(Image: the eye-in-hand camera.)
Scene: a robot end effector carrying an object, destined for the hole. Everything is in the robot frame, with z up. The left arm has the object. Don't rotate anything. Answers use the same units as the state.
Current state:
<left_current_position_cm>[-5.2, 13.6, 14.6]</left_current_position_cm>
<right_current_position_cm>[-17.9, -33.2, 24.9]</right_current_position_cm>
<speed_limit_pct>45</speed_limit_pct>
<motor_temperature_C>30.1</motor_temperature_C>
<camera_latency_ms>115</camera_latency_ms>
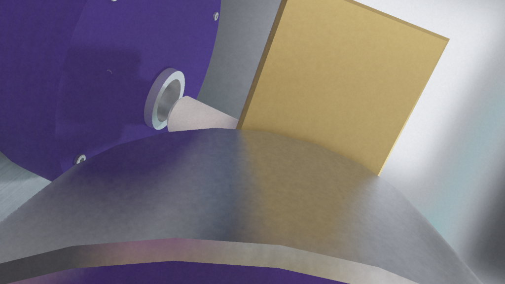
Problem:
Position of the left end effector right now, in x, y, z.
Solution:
[-5.2, 13.6, 14.6]
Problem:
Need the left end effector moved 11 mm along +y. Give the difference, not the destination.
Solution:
[0.0, 1.1, 0.0]
